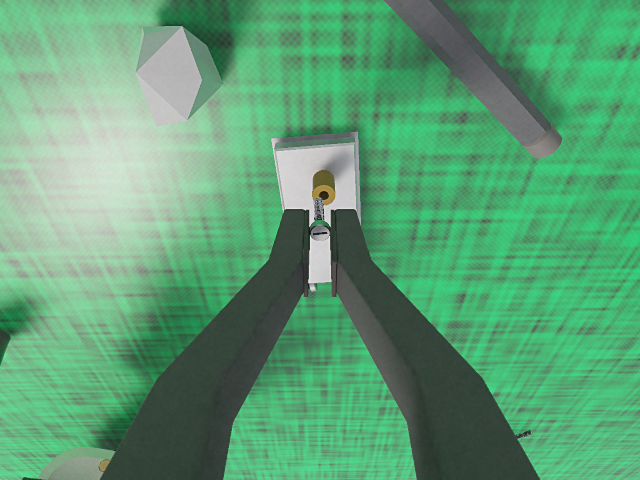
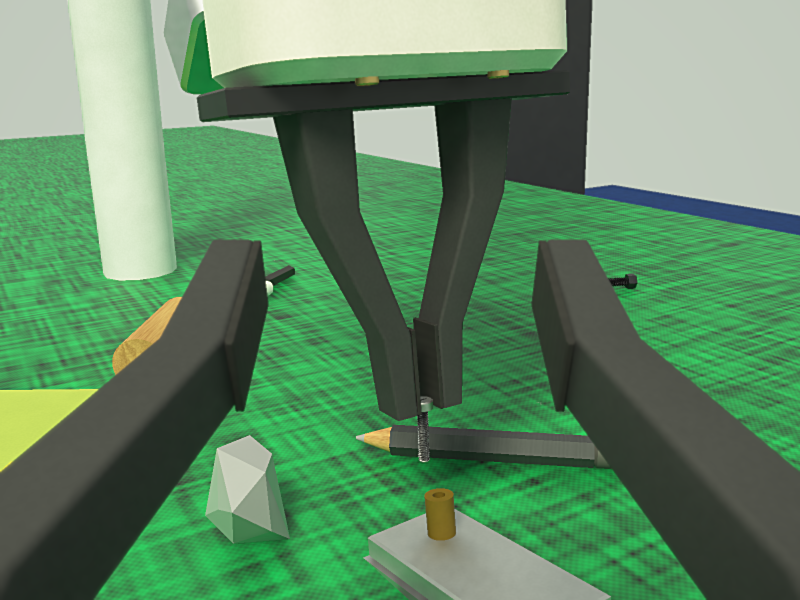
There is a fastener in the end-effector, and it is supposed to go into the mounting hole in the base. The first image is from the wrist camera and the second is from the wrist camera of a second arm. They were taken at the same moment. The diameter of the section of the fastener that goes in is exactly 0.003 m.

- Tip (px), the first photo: (318, 201)
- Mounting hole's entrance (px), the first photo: (323, 195)
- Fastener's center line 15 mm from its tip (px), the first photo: (319, 229)
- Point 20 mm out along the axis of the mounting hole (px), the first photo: (324, 229)
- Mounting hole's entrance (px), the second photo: (438, 494)
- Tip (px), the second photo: (424, 459)
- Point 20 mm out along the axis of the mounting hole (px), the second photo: (433, 423)
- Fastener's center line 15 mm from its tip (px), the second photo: (422, 406)
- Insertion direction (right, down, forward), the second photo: [0.08, 0.97, 0.21]
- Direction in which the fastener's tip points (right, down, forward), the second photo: [0.04, 0.97, 0.22]
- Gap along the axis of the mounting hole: 9 mm
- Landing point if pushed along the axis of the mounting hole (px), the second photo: (426, 492)
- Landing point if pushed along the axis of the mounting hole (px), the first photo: (318, 186)
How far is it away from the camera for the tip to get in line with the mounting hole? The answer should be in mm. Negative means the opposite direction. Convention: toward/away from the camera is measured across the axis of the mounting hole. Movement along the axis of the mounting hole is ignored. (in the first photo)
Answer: 3
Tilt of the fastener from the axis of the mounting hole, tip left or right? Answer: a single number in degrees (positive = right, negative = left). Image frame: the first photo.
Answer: -2
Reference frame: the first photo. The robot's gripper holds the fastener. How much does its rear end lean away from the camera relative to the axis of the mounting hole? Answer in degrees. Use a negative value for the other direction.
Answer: 1
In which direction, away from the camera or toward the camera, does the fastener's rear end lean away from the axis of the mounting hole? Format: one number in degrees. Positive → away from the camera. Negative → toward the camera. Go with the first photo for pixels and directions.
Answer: 1
